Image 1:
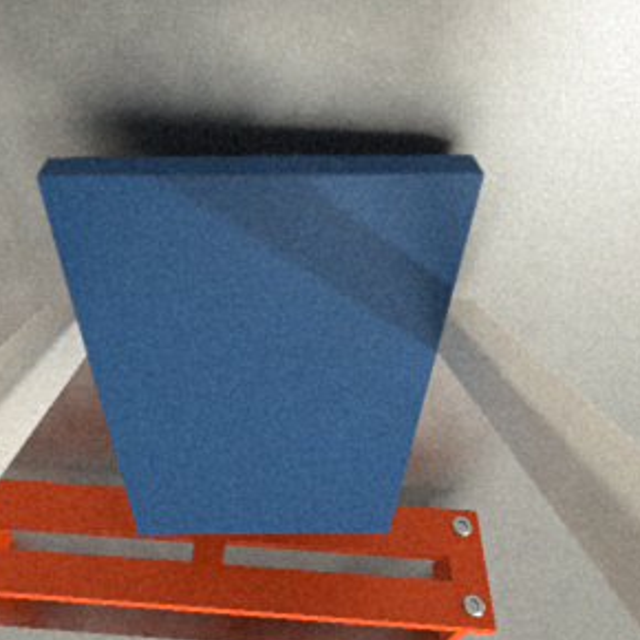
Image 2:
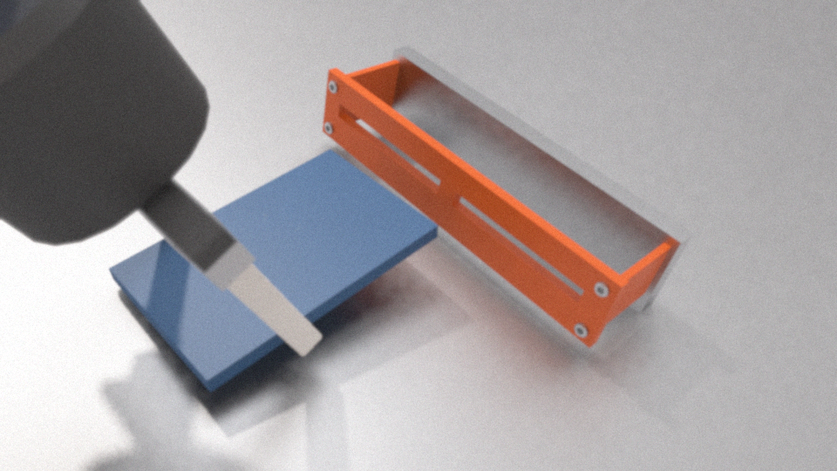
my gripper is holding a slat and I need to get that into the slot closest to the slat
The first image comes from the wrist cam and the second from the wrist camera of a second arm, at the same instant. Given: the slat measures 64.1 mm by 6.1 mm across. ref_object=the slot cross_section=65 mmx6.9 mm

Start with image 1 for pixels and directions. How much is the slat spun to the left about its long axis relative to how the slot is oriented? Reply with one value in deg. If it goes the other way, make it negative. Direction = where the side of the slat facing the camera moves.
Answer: -4.5

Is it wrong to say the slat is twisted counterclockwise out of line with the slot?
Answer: No

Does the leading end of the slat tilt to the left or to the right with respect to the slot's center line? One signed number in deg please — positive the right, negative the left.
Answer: 1.7

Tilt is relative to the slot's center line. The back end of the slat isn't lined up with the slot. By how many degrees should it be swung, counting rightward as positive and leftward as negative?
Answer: +1.7°

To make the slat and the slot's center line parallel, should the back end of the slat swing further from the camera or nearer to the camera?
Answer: nearer
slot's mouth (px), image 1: [335, 559]
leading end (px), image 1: [263, 523]
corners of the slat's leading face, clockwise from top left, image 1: [141, 513], [384, 511], [388, 533], [138, 535]
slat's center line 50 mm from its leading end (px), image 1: [262, 393]
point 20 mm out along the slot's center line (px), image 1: [343, 533]
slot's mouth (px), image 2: [386, 146]
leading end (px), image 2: [381, 190]
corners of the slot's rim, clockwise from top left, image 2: [339, 103], [440, 180], [437, 193], [338, 116]
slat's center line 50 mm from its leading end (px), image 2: [279, 252]
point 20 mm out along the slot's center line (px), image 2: [350, 160]
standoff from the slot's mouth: 21.2 mm
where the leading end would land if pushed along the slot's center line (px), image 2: [419, 173]
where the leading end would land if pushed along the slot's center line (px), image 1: [263, 551]
